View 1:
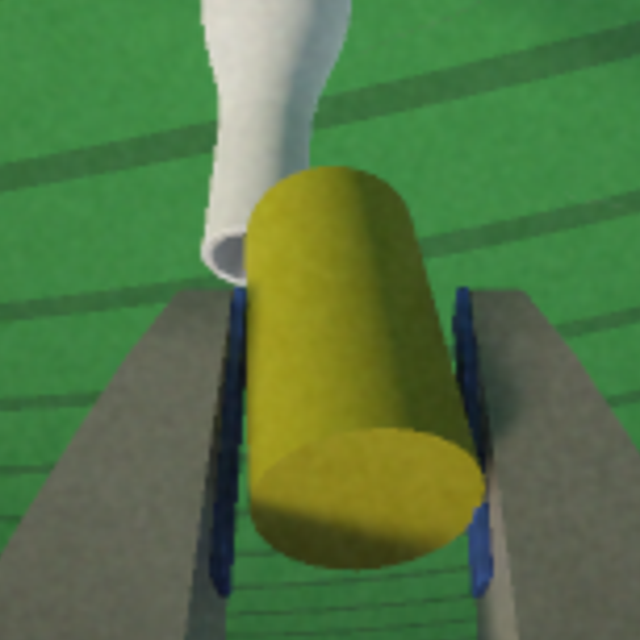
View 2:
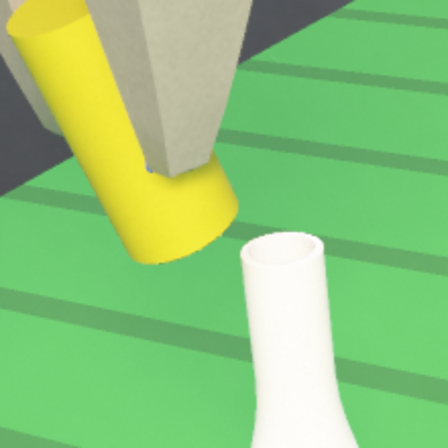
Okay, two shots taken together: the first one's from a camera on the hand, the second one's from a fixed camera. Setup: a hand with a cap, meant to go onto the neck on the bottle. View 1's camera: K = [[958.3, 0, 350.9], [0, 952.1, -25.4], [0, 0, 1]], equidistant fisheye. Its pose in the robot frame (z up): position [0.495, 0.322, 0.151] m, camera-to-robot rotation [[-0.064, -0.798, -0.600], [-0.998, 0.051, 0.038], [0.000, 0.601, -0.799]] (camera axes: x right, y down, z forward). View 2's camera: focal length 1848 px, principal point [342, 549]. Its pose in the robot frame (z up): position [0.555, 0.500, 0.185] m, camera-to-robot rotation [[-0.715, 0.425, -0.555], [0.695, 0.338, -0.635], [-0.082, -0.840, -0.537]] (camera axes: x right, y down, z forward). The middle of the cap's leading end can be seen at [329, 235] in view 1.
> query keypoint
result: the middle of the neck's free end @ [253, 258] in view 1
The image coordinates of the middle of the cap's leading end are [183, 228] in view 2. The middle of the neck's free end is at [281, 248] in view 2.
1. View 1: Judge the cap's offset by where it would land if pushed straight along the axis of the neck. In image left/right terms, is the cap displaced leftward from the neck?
No
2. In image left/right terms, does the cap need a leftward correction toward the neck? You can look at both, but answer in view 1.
Yes
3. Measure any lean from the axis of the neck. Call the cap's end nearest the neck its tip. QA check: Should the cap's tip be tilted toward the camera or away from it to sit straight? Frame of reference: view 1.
The tip should be tilted 18° toward the camera.
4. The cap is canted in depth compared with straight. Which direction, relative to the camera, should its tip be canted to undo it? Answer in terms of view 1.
Toward the camera
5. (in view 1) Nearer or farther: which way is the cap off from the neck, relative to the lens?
Nearer
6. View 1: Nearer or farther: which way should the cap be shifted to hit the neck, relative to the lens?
Farther
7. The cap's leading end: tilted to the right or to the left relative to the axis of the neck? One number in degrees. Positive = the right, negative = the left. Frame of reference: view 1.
-4
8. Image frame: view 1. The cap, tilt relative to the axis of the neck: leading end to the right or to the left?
left
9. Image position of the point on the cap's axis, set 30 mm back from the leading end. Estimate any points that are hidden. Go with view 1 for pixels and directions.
[365, 488]
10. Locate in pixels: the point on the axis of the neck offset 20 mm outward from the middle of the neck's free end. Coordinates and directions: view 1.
[239, 437]
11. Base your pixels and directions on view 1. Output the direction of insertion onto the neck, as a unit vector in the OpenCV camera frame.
[0.00, -0.60, 0.80]
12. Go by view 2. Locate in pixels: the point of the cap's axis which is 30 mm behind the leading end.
[72, 12]
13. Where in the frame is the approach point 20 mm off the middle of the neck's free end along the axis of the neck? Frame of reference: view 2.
[264, 91]
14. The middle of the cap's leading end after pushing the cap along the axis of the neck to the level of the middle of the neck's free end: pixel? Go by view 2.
[187, 255]
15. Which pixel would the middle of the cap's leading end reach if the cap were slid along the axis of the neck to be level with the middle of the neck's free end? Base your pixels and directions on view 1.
[330, 204]
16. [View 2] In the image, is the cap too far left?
Yes
